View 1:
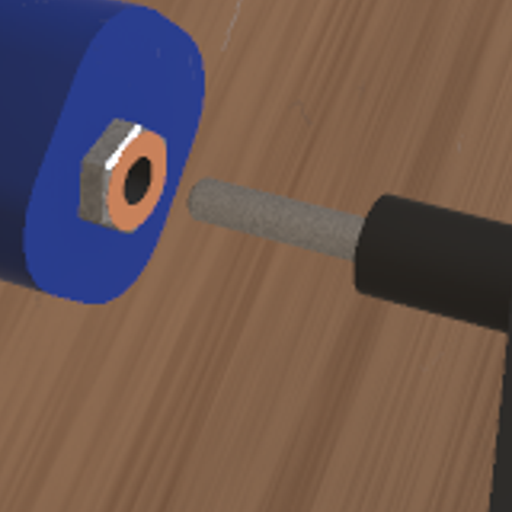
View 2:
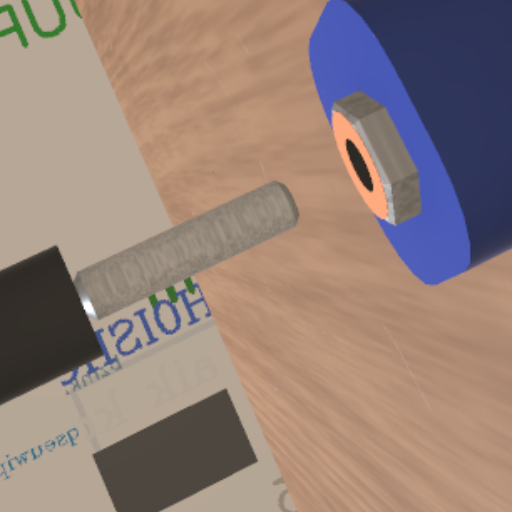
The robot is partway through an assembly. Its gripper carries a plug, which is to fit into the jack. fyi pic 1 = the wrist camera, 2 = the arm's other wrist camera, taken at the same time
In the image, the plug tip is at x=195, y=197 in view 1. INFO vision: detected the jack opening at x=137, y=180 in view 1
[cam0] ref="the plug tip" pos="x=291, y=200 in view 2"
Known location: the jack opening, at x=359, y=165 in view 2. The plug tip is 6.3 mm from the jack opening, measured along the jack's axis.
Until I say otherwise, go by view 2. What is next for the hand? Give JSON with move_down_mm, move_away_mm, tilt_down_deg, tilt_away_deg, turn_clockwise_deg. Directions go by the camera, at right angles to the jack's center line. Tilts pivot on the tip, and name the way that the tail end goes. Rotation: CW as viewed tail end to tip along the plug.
{"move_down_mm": -0.2, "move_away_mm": 0.1, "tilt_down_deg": 0, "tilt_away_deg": 0, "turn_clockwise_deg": 0}
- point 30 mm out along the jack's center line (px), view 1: x=436, y=258
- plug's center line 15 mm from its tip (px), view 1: x=344, y=235
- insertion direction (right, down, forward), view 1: [-0.95, -0.20, 0.25]
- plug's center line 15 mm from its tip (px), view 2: x=116, y=282
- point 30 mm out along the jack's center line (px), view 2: x=9, y=329
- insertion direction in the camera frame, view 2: [0.90, -0.39, 0.20]
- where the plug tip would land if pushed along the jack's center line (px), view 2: x=361, y=167
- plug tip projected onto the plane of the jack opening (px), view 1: x=136, y=181
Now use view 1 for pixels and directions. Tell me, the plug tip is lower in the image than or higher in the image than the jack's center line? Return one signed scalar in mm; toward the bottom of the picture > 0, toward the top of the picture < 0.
0.1
